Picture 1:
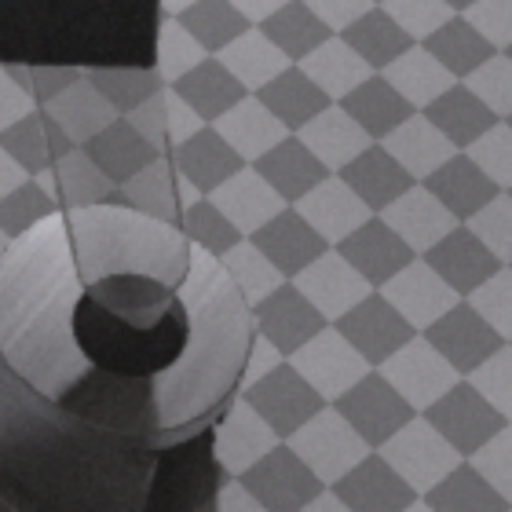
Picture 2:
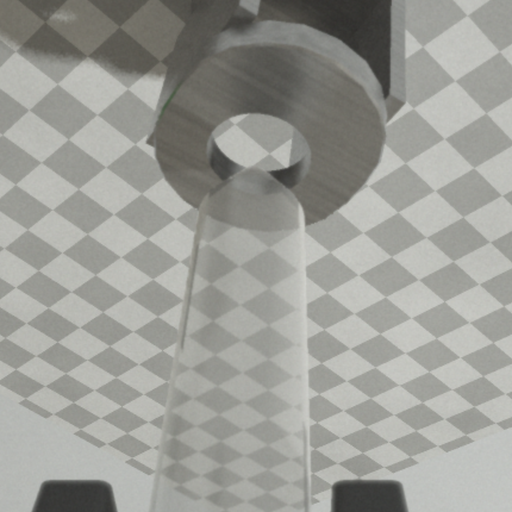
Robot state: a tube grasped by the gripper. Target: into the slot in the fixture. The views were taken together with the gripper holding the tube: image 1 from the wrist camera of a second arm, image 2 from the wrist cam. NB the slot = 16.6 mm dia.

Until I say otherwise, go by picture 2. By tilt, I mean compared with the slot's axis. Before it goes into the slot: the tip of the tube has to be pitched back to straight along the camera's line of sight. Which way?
Toward the lens
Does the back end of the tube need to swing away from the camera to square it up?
Yes
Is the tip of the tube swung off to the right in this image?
No.
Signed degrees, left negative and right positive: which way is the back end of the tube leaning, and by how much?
+3°
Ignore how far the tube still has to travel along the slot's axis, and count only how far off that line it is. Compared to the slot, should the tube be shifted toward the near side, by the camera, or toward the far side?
Toward the near side, 1.7 mm.
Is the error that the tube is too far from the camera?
Yes
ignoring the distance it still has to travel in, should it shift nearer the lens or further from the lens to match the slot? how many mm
nearer the lens, 1.7 mm
